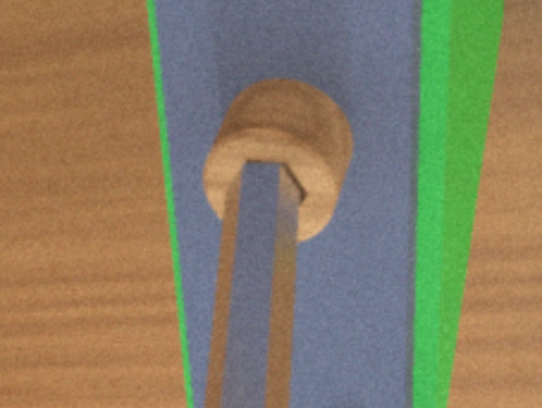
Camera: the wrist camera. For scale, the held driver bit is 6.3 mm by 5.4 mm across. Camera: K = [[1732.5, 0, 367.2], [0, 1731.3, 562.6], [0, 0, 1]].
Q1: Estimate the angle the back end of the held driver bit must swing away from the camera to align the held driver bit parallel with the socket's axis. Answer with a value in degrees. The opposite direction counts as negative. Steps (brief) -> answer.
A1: Leading end at (262,188)
20 mm back along its center line: (251,336)
If it were straight, that would be at (207,335)
The difference has a component of 12.9 px towards the camera
At about 9.84 px/mm, that's 12.9 / 9.84 = 1.3 mm
Its back end leans asin(1.3 / 20) = 4° that way, so its leading end points away from the camera
So: 4
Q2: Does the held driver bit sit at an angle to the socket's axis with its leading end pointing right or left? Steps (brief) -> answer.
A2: Leading end at (262,188)
20 mm back along its center line: (251,336)
If it were straight, that would be at (207,335)
The difference has a component of 41.8 px right
At about 13.12 px/mm, that's 41.8 / 13.12 = 3.2 mm
Its back end leans asin(3.2 / 20) = 9° that way, so its leading end points left
So: Left
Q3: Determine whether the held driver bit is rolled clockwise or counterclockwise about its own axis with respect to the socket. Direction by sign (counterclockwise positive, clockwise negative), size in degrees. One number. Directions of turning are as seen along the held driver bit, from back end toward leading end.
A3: 0
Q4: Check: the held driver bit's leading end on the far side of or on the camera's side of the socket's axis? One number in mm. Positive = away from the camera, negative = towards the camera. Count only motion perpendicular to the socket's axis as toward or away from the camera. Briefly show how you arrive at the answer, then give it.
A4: Leading end at (262,188), socket at (268,190)
Gap along the axis ≈ 2.5 mm
Pushed straight in, it lands at (269,172)
Its miss has a component of 17.4 px towards the camera
Scale that way ≈ 9.54 px/mm
Offset = 17.4 / 9.54 = 1.8 mm
So: -1.8
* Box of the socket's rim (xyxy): [231, 159, 305, 221]
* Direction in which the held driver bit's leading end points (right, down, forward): [0.00, -0.72, 0.70]
